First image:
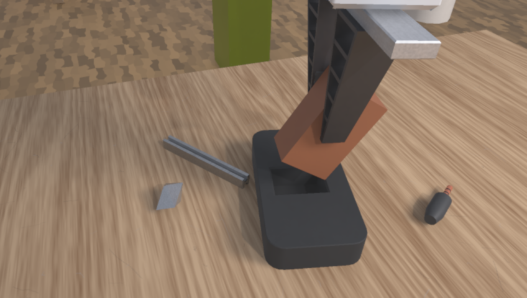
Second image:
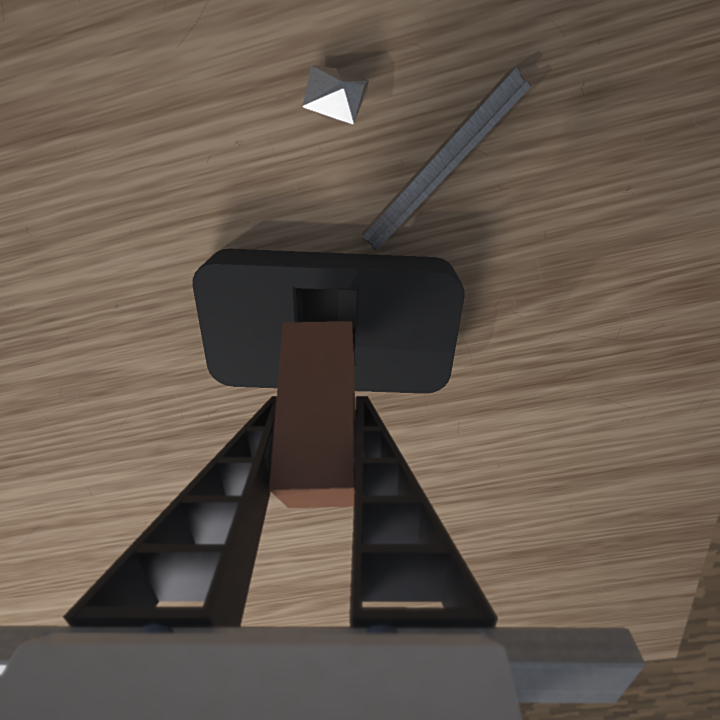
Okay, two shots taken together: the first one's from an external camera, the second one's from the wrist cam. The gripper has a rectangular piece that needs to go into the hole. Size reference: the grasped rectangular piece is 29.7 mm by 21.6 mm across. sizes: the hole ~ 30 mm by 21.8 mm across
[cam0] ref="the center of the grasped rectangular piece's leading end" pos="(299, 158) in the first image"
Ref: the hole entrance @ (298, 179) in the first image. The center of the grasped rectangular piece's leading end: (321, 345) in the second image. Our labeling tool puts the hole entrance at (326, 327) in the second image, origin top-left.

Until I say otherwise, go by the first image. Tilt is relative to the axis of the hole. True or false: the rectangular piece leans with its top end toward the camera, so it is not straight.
False
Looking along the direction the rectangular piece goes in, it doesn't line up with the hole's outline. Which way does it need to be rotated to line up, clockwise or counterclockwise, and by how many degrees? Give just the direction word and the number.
clockwise 2.6
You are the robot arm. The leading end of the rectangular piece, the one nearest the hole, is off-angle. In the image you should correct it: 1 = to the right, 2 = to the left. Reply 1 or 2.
1
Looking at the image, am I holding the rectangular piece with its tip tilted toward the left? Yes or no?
Yes
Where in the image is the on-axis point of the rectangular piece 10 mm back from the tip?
(310, 145)
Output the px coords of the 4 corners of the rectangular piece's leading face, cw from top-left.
(273, 137), (314, 155), (325, 179), (281, 161)
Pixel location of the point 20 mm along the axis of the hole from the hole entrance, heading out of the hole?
(301, 152)
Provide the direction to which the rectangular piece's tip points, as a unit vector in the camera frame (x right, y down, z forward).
[-0.54, 0.72, 0.44]
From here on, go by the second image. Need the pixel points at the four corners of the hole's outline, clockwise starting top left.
(295, 289), (356, 291), (354, 363), (298, 361)
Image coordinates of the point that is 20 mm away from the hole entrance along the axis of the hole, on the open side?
(321, 354)
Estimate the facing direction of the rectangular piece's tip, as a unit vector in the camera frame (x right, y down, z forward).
[-0.02, -0.88, 0.47]
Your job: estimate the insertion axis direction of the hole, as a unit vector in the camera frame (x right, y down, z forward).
[0.00, -0.51, 0.86]
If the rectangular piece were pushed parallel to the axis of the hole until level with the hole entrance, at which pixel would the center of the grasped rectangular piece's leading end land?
(325, 325)
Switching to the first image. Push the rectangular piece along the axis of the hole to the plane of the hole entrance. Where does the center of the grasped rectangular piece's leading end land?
(296, 179)
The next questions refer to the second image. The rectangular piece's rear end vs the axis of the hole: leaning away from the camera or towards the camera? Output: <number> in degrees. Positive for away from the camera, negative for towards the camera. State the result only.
30.7
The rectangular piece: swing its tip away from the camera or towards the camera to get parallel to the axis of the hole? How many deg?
30.7 degrees away
